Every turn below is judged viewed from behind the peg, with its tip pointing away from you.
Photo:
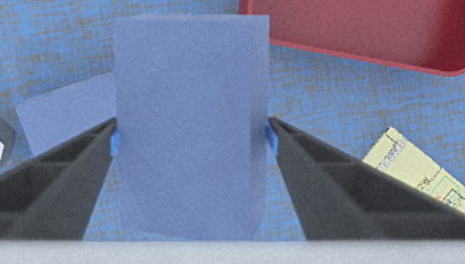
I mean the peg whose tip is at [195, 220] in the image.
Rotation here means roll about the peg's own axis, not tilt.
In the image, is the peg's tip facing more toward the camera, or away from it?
Away
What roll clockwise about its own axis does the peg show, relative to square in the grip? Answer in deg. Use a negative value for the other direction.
18
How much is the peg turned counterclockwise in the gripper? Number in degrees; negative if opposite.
-18
